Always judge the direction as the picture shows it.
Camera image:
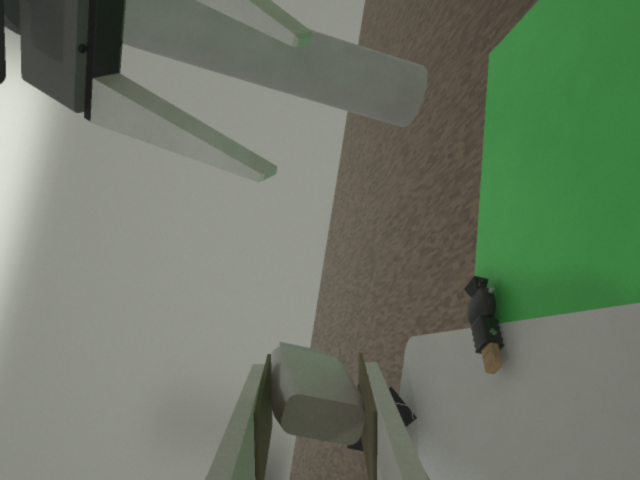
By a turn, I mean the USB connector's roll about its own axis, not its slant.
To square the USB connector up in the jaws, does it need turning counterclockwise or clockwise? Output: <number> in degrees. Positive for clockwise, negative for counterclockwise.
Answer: -15

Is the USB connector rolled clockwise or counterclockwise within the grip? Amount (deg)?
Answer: 15° clockwise
